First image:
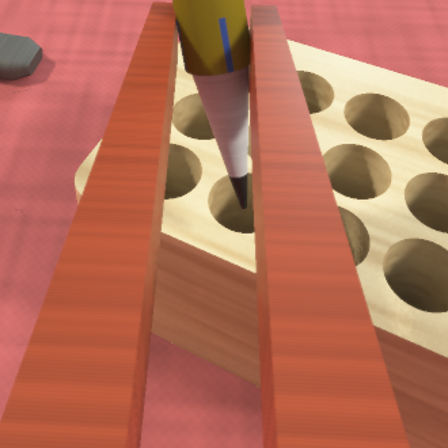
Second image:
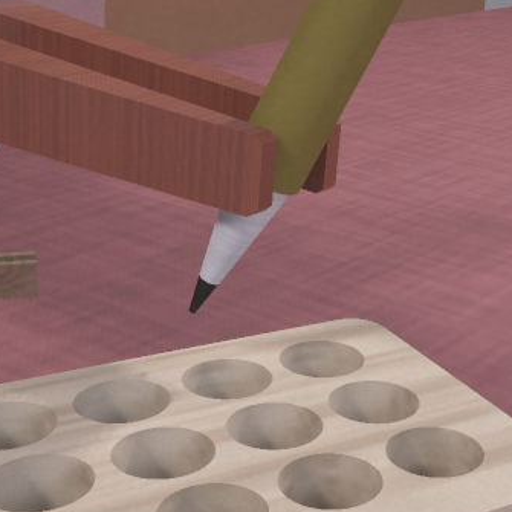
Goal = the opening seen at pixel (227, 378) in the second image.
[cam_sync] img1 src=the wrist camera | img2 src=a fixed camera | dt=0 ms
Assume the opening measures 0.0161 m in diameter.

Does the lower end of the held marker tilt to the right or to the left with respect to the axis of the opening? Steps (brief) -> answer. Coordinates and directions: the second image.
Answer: Lower end at (192, 311)
50 mm back along its center line: (318, 74)
If it were straight, that would be at (190, 33)
The difference has a component of 126.6 px to the right
At about 6.11 px/mm, that's 126.6 / 6.11 = 20.7 mm
Its top leans asin(20.7 / 50) = 24° that way, so its lower end points to the left
Answer: Left
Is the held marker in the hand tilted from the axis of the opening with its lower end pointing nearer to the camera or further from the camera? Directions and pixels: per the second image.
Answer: Further
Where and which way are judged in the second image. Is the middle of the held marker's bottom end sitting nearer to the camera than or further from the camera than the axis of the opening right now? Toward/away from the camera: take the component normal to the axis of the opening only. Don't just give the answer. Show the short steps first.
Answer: The second image: lower end at (192, 311), opening at (227, 378)
The first image: lower end at (243, 207), opening at (244, 201)
Let g be the gap along the axis, d the offset away from the second image's camera, and s the offset to the right in the second image
s ≈ -6.2 mm
In the second image it looks 12.2 mm out along the axis: 0.89 g + 0.45 d + 0.01 s = 12.2
In the first image it looks -1.1 mm out along the axis: 0.61 g - 0.59 d + 0.53 s = -1.1
Solving: g = 10.3 mm, d = 6.9 mm
Answer: Further
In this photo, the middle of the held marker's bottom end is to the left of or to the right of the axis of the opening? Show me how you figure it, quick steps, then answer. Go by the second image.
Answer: Lower end at (192, 311), opening at (227, 378)
Gap along the axis ≈ 10.2 mm
Pushed straight in, it lands at (192, 362)
Its miss has a component of 34.7 px to the left
Scale that way ≈ 5.6 px/mm
Offset = 34.7 / 5.6 = 6.2 mm
Answer: Left
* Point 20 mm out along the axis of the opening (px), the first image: (249, 138)
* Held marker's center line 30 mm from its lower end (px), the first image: (219, 64)
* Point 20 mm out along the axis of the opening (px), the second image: (227, 274)
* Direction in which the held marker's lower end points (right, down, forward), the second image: [-0.49, 0.80, 0.34]
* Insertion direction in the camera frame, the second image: [-0.07, 0.94, 0.34]
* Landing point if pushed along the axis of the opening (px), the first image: (241, 238)
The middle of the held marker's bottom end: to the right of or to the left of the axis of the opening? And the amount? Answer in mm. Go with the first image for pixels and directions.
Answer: Left, 0.1 mm
